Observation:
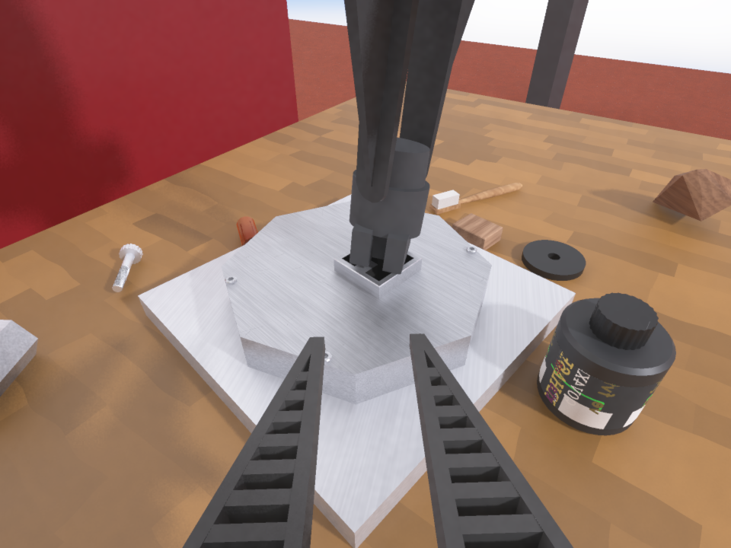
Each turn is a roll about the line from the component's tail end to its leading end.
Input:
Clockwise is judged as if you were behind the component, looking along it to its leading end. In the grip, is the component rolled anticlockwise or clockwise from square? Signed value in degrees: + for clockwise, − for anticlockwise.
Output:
-31

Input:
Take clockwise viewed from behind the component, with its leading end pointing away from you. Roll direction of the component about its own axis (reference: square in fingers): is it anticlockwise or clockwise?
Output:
anticlockwise

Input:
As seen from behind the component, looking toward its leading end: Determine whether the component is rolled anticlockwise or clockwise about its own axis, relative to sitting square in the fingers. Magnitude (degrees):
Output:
31 degrees anticlockwise

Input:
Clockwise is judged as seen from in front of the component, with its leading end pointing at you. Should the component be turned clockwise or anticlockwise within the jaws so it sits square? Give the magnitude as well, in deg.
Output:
31 degrees anticlockwise
